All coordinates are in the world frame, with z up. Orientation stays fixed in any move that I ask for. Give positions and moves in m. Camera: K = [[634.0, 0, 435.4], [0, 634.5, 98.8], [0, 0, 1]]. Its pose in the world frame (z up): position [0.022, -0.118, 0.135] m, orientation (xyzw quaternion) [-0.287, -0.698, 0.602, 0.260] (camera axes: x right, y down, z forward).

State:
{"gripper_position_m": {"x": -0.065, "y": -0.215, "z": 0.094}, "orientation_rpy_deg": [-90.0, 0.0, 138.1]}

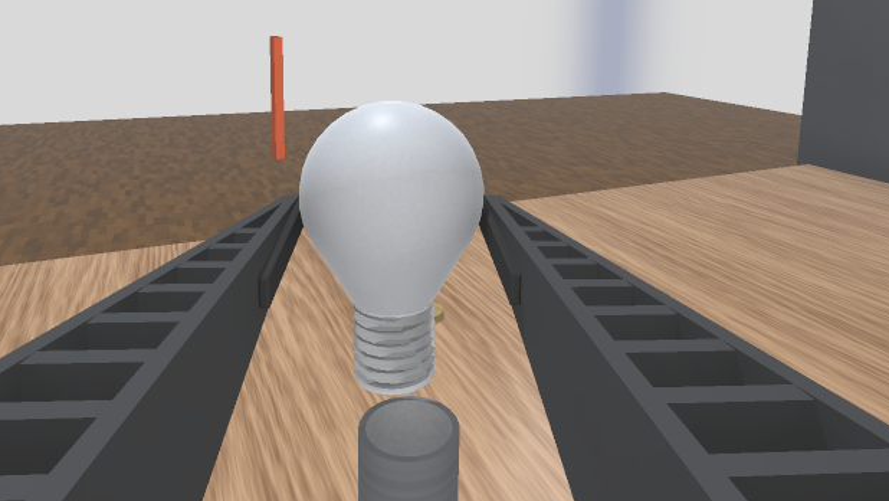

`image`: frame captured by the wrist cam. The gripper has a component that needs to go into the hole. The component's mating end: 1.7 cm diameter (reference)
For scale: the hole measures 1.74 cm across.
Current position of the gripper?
{"x": -0.065, "y": -0.215, "z": 0.094}
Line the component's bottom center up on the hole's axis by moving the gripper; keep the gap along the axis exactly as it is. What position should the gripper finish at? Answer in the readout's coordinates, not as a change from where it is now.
{"x": -0.064, "y": -0.210, "z": 0.094}
